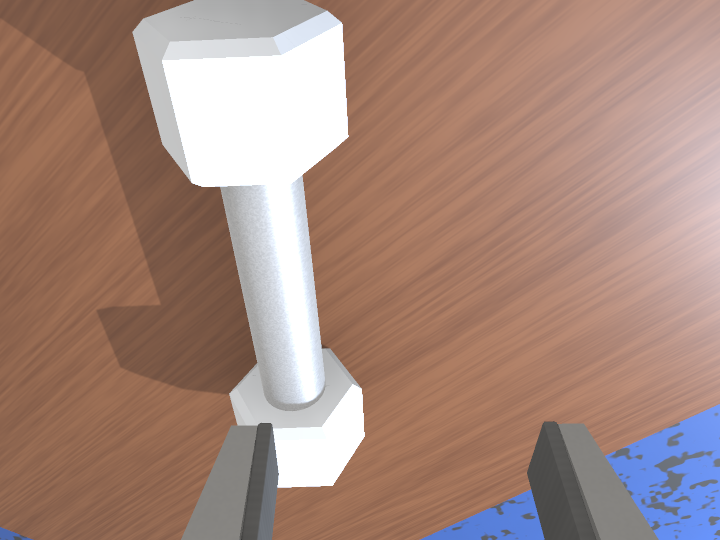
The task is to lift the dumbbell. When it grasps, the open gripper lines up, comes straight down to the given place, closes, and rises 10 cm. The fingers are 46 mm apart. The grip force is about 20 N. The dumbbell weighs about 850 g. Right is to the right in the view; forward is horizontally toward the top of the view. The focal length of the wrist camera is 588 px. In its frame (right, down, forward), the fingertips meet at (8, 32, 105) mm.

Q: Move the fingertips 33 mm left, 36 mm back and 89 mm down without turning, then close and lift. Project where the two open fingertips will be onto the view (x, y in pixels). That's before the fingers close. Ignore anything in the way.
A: (213, 285) and (350, 285)

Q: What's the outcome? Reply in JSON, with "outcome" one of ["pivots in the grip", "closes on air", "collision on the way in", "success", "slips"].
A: {"outcome": "success"}

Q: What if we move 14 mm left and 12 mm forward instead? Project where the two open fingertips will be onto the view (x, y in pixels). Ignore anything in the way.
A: (186, 405) and (465, 404)

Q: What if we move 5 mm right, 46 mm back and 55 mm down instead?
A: (323, 382) and (476, 382)
